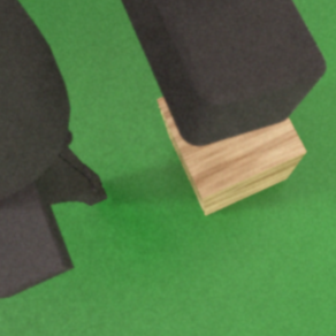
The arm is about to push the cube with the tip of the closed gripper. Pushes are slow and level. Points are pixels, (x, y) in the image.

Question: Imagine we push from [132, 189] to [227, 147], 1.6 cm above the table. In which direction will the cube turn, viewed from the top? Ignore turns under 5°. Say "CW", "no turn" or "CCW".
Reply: no turn
